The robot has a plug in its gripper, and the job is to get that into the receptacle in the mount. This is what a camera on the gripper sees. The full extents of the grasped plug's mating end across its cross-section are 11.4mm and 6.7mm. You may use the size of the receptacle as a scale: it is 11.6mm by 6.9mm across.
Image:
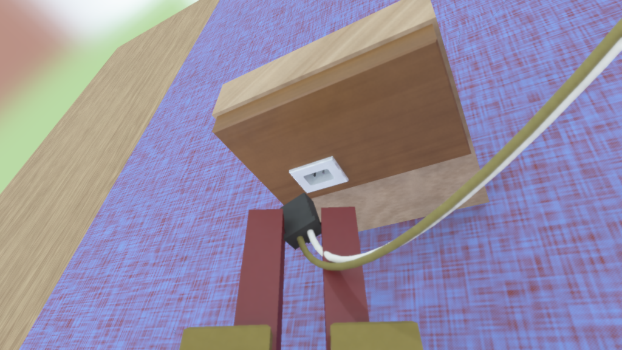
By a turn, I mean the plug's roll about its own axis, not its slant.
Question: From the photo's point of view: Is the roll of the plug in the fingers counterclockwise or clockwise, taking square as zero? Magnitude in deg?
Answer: 31° counterclockwise
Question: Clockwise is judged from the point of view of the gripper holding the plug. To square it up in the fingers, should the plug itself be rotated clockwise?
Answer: Yes
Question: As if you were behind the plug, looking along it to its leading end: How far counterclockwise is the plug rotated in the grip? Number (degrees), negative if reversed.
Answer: 31
